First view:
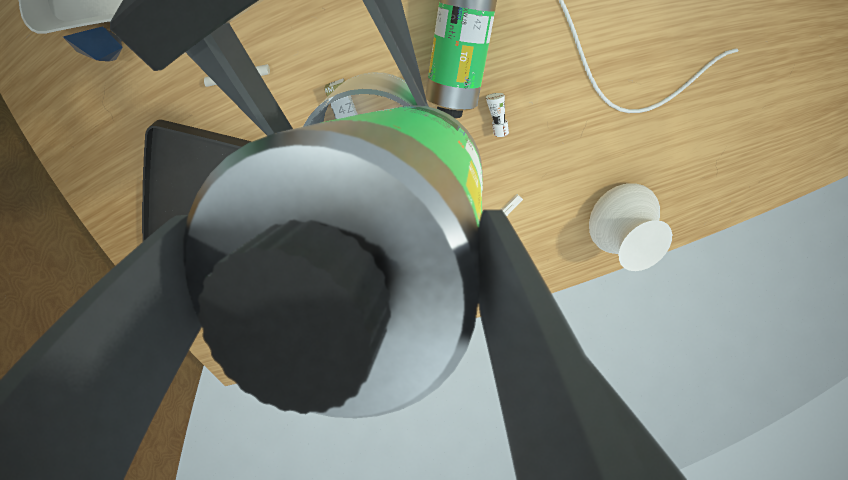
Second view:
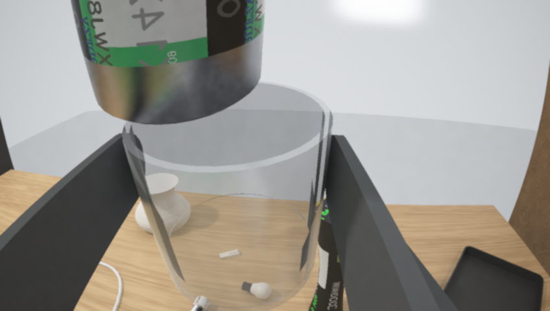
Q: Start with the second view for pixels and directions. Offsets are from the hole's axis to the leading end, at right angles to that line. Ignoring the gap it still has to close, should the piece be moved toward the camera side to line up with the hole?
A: Yes
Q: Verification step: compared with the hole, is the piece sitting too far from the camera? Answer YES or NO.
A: YES
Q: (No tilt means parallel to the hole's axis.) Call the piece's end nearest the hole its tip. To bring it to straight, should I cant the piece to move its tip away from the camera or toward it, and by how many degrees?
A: Tip toward the camera, 12.8°
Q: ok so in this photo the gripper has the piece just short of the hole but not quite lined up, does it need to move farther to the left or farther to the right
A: farther to the right
